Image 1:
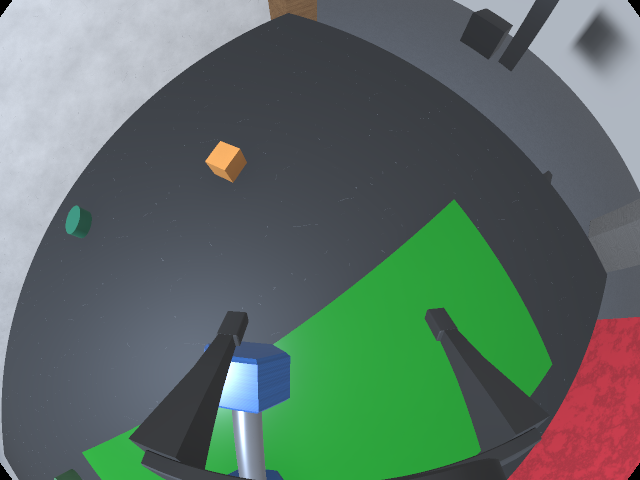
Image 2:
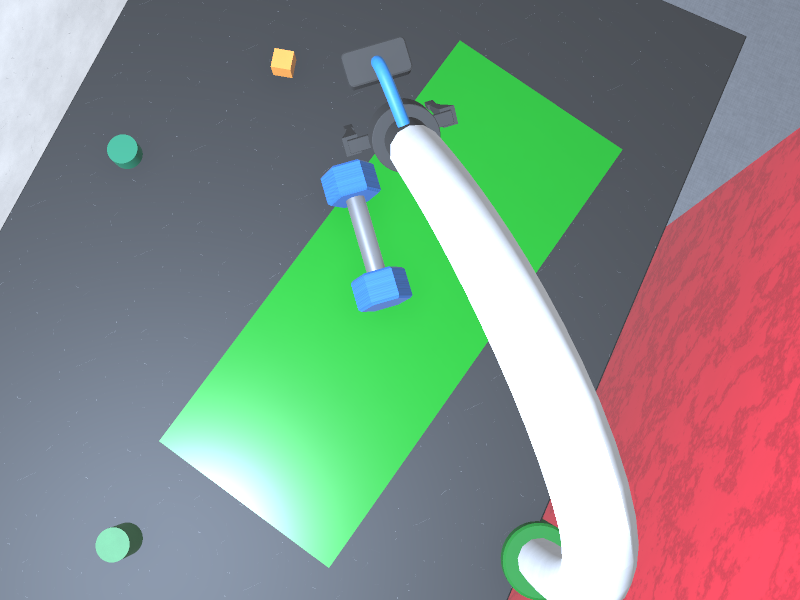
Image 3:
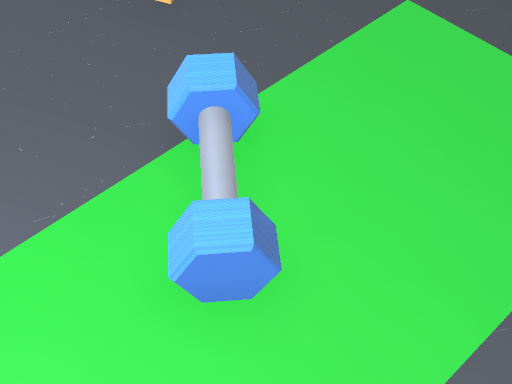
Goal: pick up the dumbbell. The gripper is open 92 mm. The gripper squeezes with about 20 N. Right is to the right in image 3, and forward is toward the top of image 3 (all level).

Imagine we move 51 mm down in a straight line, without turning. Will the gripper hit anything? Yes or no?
No
